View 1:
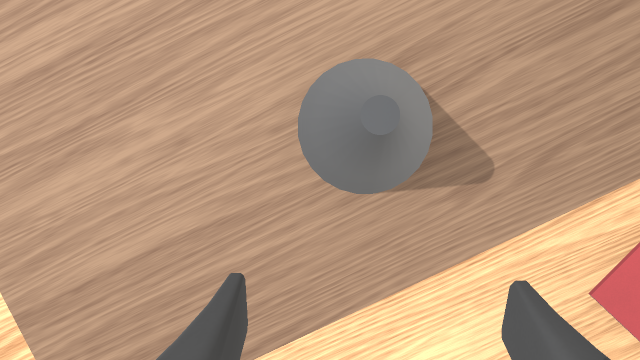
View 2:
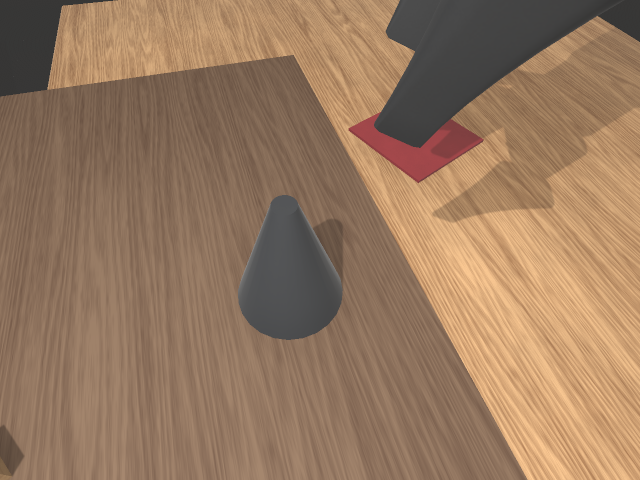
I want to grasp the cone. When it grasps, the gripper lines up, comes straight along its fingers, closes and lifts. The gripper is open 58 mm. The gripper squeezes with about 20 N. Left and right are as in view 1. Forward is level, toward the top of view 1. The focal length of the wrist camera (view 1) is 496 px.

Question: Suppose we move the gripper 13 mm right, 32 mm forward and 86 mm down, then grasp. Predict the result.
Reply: The fingers miss it, and close on air.
